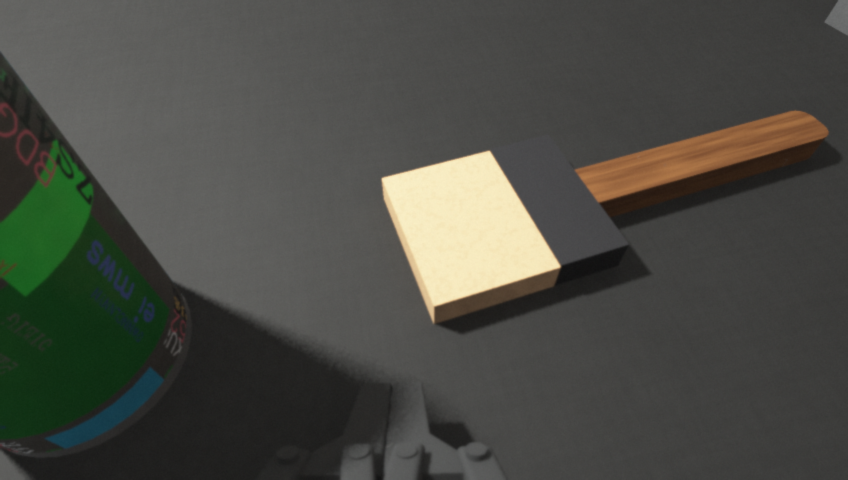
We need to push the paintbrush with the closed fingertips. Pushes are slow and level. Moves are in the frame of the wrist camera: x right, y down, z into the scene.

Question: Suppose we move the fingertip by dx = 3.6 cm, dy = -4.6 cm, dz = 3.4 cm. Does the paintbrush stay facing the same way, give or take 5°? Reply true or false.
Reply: false

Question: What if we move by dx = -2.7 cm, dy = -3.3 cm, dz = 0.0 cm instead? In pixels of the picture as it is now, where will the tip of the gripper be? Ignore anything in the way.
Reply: (296, 295)

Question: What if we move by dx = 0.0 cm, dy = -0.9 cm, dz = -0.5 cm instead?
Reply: (391, 384)

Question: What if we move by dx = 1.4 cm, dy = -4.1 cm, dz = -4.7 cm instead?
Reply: (450, 280)
